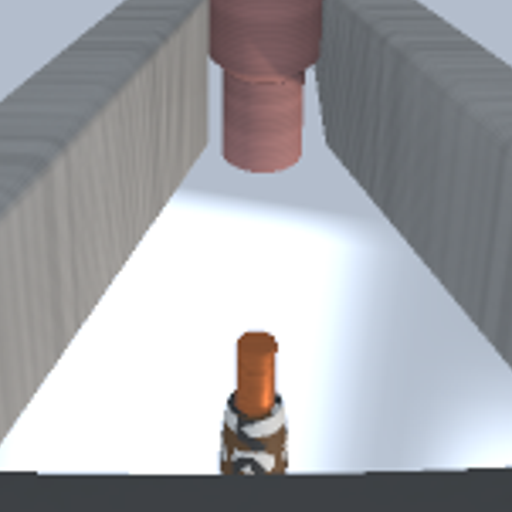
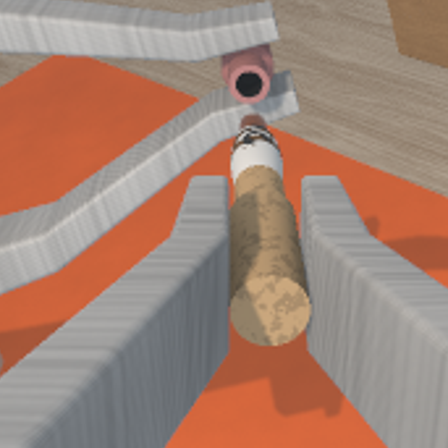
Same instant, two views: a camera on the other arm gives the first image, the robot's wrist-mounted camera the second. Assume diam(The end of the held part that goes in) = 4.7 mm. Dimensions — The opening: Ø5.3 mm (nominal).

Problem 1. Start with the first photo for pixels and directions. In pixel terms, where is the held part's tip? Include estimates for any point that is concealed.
[256, 342]
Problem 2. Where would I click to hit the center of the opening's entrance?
[261, 151]
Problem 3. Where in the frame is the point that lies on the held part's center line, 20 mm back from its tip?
[253, 466]
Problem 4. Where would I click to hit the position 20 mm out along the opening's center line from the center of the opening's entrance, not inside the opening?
[257, 303]
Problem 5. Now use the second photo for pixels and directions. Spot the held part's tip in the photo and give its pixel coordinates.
[253, 125]
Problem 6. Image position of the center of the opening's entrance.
[249, 84]
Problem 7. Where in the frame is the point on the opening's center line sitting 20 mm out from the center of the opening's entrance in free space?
[252, 115]
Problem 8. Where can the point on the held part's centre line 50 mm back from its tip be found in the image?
[264, 244]
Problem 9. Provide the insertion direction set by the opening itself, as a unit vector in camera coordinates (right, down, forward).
[0.00, -0.44, 0.90]
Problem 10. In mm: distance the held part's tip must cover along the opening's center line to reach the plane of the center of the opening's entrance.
25.7 mm
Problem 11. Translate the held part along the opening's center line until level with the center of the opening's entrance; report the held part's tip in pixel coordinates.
[249, 84]
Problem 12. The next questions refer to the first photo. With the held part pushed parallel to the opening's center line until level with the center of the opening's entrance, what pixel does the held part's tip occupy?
[261, 151]
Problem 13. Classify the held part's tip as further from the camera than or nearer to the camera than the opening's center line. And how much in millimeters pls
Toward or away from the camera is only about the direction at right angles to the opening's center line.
0.0 mm
